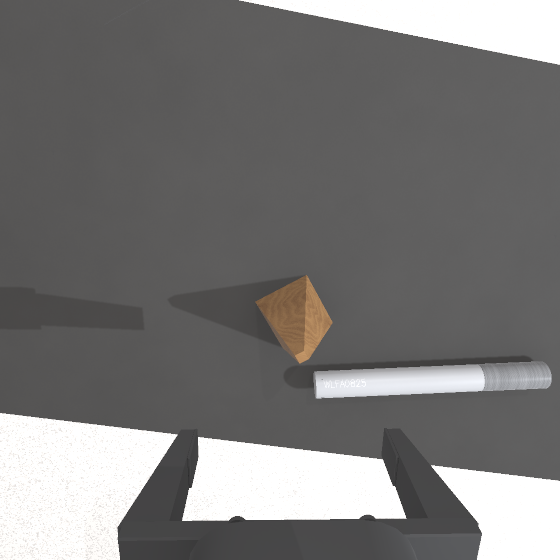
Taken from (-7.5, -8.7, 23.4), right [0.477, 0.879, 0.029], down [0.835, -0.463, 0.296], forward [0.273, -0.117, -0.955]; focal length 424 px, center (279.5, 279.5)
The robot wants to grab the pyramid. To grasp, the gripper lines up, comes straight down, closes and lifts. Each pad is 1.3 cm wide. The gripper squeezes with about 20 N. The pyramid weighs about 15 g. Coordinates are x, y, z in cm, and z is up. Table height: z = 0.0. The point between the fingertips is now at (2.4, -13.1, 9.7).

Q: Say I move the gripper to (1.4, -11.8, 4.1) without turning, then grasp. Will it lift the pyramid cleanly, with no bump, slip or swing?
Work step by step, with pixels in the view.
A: Open fingertips: (228, 342) and (369, 342)
Their height above the table: 4.1 cm
Way in: clear.
The fingers overlap it by 1.6 cm from their tips.
Width at the pads: 1.7 cm
Once gripped, the pads press on it about 20° from head-on.
Weight: about 15 g
Center of mass: (296, 323), 0.0 cm horizontally from the middle of where it's gripped
The pads can hold that.
Answer: Yes

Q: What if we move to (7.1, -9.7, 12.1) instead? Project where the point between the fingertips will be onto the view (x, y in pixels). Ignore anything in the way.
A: (442, 545)

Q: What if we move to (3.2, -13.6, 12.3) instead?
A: (291, 518)

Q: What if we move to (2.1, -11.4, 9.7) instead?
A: (326, 419)

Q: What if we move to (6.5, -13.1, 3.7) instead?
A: (320, 424)
